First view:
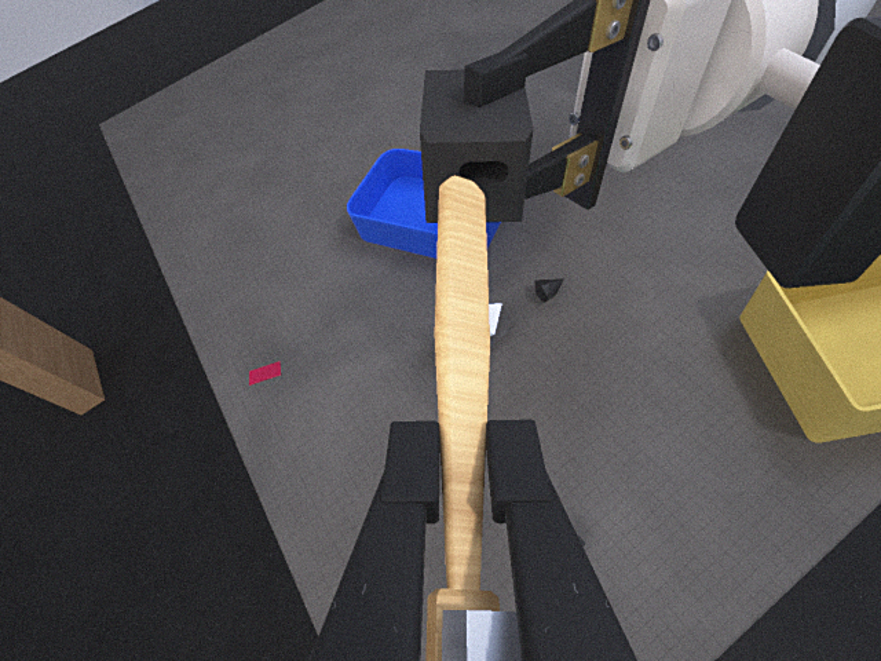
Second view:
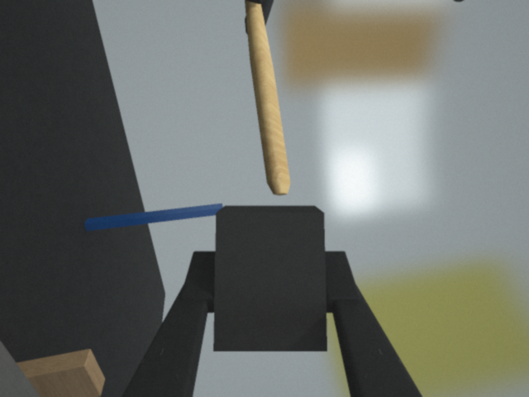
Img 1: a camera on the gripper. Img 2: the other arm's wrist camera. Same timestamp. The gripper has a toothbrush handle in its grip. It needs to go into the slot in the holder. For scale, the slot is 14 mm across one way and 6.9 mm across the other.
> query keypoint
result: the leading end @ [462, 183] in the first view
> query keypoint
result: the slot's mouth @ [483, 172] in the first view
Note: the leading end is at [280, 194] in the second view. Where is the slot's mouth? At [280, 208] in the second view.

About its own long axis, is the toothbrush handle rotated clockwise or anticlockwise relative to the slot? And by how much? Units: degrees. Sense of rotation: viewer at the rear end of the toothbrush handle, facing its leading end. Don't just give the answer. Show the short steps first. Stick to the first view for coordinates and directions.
Across its leading end, its midline runs from [449, 178] to [474, 187]
Matched to the slot, that would run from [448, 183] to [476, 183]
So it's rolled about 24° clockwise
So: clockwise, 24°
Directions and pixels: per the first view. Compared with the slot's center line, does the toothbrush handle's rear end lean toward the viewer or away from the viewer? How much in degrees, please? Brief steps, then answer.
If it were straight, the toothbrush handle would be seen about 34° from end-on
It's seen about 42° from end-on
Its rear end leans 42 - 34 = 8° away from the viewer, so its leading end points toward the viewer
So: away, 8°
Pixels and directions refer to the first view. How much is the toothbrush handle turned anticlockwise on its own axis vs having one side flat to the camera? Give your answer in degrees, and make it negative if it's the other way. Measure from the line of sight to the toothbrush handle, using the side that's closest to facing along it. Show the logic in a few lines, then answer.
Across its leading end, its midline runs from [449, 178] to [474, 187]
Square to the camera, that would run from [448, 183] to [476, 183]
So it's rolled about 24° clockwise
So: -24
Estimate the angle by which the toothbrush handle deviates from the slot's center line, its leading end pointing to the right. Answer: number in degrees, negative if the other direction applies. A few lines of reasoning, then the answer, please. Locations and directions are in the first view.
Leading end at [462, 183]
50 mm back along its center line: [462, 345]
If it were straight, that would be at [464, 326]
The difference has a component of 3.2 px to the left
At about 4.78 px/mm, that's 3.2 / 4.78 = 0.7 mm
Its rear end leans asin(0.7 / 50) = 1° that way, so its leading end points to the right
So: 1
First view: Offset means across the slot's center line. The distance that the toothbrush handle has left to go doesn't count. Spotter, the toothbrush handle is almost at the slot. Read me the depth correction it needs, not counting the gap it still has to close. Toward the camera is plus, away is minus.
-0.6 mm
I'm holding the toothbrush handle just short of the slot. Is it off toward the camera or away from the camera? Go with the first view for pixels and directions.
It's off toward the camera.
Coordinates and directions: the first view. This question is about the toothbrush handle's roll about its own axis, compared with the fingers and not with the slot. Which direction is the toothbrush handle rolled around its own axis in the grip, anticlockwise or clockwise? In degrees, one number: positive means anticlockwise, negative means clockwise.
-24
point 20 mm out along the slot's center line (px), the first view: [486, 218]
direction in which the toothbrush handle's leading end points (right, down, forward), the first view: [0.02, -0.86, 0.52]
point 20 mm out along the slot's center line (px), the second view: [280, 147]
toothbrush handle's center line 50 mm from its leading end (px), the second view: [261, 59]
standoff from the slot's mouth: 5.3 mm
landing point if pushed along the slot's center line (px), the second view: [280, 209]
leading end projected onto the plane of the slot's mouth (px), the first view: [462, 172]
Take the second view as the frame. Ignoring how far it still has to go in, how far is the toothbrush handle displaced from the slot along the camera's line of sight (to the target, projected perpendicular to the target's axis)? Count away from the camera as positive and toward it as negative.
+6.0 mm
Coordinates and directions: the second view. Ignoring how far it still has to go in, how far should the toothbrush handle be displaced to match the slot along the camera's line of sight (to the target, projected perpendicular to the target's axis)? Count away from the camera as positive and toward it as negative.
-6.0 mm
